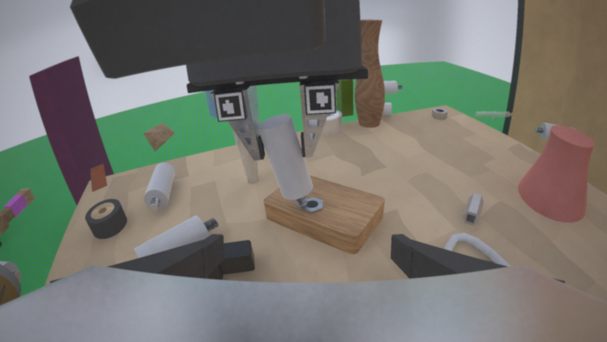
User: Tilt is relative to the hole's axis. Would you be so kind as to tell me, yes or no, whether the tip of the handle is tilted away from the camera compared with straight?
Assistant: No
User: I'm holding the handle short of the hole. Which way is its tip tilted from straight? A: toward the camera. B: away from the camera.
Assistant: A
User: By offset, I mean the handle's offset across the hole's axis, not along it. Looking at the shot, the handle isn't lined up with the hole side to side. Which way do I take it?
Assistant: Right
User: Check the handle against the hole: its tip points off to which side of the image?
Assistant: Right
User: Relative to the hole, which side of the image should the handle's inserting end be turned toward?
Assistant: Left
